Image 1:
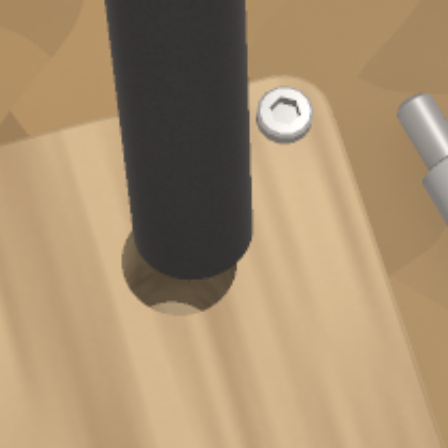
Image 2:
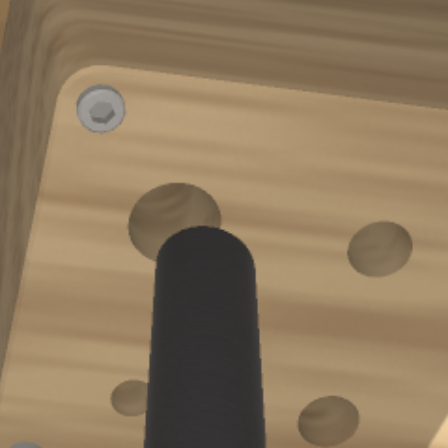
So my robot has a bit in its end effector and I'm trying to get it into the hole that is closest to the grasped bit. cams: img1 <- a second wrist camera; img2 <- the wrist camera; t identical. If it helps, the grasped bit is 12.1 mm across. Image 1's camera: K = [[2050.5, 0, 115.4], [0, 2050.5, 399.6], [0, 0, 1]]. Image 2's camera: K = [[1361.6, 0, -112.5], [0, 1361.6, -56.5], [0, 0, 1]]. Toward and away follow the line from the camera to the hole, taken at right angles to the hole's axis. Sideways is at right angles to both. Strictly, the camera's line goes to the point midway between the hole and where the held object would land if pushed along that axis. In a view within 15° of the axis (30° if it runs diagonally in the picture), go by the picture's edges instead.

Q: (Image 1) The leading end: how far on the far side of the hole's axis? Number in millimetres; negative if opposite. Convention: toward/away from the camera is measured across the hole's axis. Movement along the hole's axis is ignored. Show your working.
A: Image 1: leading end at (193, 236), hole at (179, 261)
Image 2: leading end at (205, 264), hole at (174, 223)
Let g be the gap along the axis, d the offset away from image 1's camera, and s the offset to the right in image 1
s ≈ 1.2 mm
In image 1 it looks 2.6 mm out along the axis: 0.37 g + 0.93 d - 0.01 s = 2.6
In image 2 it looks 5.8 mm out along the axis: 0.54 g - 0.65 d - 0.54 s = 5.8
Solving: g = 10.4 mm, d = -1.3 mm
Answer: -1.3
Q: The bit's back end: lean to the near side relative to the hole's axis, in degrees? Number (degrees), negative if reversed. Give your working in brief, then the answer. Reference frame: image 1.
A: If it were straight, the bit would be seen about 22° from end-on
It's seen about 34° from end-on
Its back end leans 34 - 22 = 12° to the far side, so its leading end points to the near side
Answer: -12
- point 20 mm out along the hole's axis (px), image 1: (185, 185)
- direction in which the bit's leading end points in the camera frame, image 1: [0.08, 0.49, 0.87]
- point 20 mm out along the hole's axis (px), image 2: (208, 311)
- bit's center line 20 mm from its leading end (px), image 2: (204, 358)
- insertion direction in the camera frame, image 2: [0.00, -0.33, 0.94]
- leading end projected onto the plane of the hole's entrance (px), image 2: (187, 220)
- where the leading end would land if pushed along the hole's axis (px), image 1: (189, 273)
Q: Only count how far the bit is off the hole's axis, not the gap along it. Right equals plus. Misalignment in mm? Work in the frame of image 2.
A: 1.8 mm
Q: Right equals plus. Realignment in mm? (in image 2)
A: -1.8 mm
